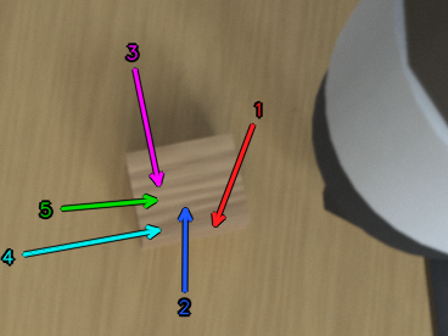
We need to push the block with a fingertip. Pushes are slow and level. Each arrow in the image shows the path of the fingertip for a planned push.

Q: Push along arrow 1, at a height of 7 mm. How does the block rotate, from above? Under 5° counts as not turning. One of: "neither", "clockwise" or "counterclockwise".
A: clockwise
